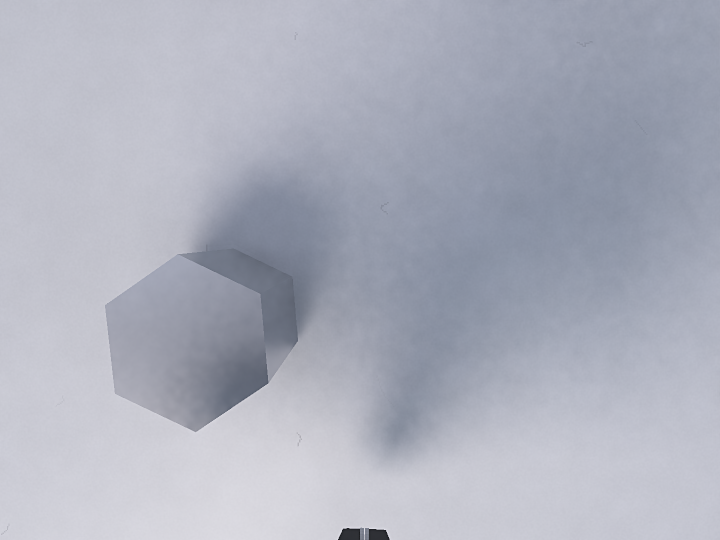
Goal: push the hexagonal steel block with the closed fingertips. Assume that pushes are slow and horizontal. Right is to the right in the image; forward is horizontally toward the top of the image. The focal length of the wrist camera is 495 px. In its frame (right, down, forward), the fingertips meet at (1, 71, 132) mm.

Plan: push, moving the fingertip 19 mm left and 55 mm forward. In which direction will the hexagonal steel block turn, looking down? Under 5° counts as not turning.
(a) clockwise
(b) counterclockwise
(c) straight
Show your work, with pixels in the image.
The push goes from (364, 534) to (292, 328).
In the image, it goes mostly up.
The center of mass is at (217, 326).
The push's line passes right of the center of mass.
Pushing up, right of the center of mass, turns it counterclockwise.
Answer: b
